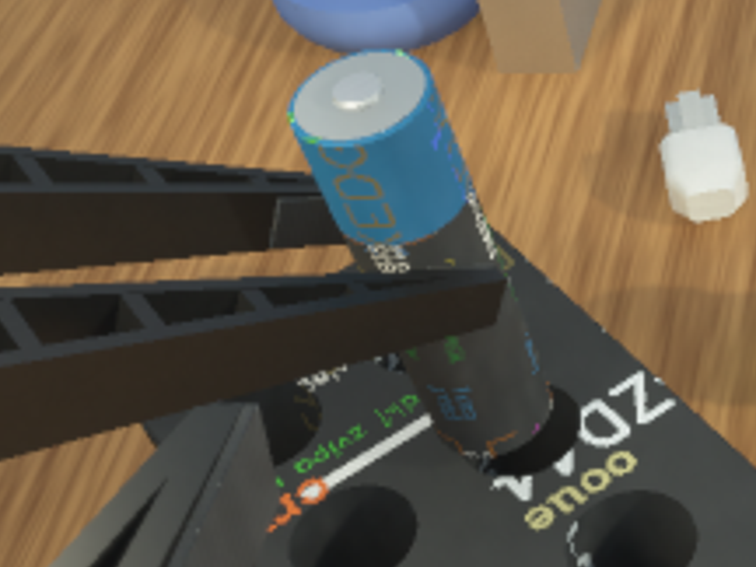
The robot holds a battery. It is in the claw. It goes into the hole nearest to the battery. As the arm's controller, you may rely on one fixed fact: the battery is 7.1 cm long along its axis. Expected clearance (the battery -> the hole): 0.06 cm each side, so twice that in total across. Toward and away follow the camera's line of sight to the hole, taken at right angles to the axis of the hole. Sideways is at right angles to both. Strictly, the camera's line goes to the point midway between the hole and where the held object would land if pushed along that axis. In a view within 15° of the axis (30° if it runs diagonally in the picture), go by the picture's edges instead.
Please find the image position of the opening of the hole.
[520, 429]
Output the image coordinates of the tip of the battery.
[493, 411]
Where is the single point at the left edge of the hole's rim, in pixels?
[459, 450]
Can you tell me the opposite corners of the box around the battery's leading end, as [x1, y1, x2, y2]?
[435, 366, 552, 458]
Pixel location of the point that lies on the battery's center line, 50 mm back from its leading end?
[404, 199]
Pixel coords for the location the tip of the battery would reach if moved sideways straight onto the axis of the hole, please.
[512, 409]
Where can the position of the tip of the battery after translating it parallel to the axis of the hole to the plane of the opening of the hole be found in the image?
[501, 431]
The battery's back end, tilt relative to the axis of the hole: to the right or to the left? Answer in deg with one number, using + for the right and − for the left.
-2
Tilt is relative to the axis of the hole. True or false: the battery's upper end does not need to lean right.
false
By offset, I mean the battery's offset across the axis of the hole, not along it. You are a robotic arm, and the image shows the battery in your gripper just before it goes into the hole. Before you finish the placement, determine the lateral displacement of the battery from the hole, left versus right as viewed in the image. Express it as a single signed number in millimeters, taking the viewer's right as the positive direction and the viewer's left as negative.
-3.2 mm
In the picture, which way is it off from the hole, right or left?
left
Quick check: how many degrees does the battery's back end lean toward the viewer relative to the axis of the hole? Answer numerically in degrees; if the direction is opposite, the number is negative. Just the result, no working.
0
